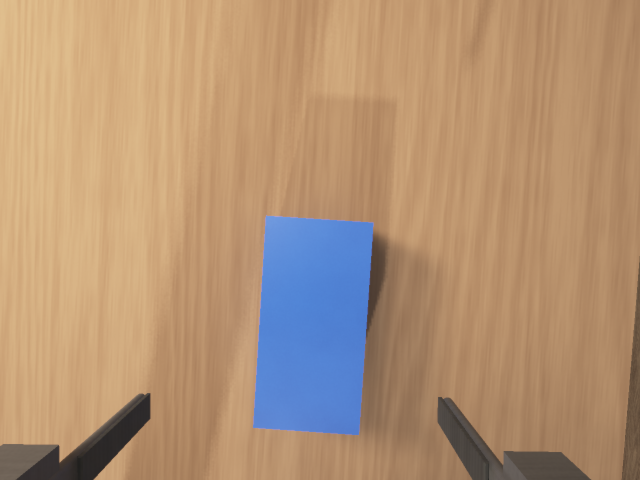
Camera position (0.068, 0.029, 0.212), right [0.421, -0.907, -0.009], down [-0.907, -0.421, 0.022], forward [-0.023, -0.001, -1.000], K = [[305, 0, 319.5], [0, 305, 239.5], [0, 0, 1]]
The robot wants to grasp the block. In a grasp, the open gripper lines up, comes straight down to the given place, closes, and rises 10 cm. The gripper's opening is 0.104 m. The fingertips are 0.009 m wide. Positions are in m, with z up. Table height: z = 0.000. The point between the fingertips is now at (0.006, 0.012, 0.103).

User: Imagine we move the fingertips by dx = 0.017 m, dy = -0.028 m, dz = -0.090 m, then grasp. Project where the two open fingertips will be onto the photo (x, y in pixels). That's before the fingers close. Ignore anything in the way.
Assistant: (277, 322) and (435, 324)

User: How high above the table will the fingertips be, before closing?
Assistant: 0.013 m

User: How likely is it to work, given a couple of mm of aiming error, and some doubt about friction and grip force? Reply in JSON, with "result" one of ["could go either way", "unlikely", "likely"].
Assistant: {"result": "unlikely"}

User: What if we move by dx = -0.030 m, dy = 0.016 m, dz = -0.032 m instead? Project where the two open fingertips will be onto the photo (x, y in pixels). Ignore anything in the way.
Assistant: (132, 409) and (352, 411)

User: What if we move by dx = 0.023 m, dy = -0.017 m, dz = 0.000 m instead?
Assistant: (219, 368) and (507, 372)

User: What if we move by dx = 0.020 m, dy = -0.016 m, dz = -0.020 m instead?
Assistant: (229, 353) and (473, 355)

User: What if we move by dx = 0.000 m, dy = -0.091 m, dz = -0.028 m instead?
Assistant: (367, 454) and (596, 457)
